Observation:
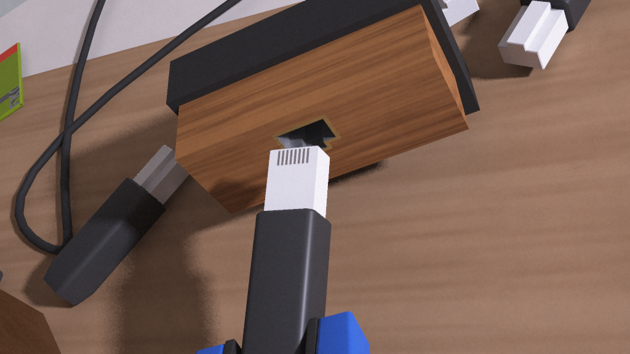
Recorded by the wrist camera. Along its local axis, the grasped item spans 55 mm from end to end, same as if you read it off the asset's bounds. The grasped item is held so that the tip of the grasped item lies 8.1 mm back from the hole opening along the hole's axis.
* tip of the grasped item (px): (300, 153)
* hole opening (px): (306, 136)
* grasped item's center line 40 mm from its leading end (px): (283, 334)
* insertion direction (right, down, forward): [-0.06, -0.77, 0.63]
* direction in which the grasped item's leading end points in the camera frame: [0.08, -0.93, 0.35]
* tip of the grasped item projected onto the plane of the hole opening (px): (298, 126)

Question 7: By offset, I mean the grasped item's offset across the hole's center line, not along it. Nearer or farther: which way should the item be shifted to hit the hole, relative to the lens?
Farther

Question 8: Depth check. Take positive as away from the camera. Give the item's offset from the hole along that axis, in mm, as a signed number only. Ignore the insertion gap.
-4

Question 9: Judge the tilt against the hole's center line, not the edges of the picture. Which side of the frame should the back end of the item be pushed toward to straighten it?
Right

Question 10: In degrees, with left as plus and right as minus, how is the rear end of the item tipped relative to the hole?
+8.3°

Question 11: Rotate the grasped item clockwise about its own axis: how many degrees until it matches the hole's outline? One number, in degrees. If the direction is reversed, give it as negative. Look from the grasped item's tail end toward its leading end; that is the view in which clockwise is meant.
-3.4

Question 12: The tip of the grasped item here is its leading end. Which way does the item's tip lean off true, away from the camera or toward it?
Toward
